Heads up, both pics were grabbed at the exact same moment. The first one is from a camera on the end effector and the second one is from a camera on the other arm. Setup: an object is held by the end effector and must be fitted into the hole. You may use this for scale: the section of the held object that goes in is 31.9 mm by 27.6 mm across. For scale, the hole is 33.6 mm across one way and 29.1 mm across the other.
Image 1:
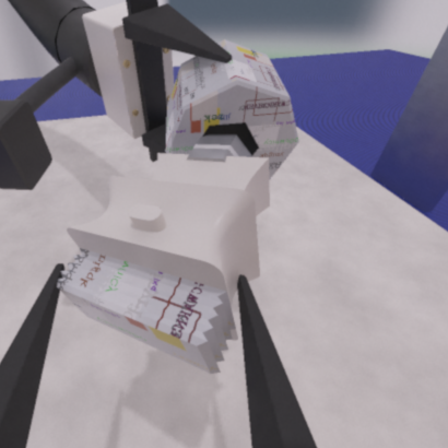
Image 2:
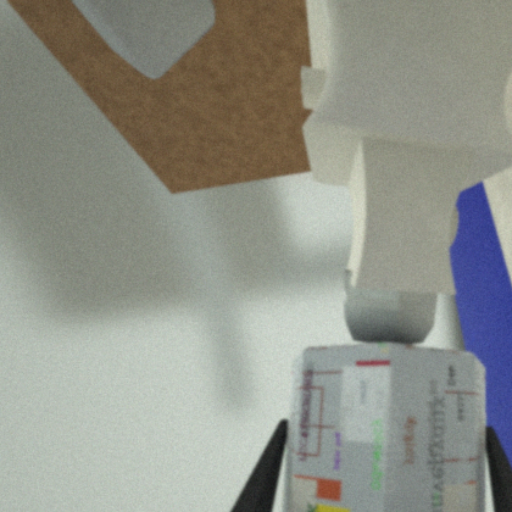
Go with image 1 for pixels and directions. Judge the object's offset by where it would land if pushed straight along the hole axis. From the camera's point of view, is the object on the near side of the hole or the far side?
The near side.
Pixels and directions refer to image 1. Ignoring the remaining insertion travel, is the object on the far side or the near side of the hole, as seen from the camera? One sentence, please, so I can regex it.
It is on the near side.
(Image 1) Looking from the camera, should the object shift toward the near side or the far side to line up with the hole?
Far side
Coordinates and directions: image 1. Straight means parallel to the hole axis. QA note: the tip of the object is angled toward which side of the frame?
Right
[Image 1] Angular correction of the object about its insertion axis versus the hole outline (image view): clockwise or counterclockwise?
clockwise
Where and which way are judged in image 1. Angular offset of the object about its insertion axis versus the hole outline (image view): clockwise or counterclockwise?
counterclockwise
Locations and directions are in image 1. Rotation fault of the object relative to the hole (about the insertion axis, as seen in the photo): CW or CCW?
CCW
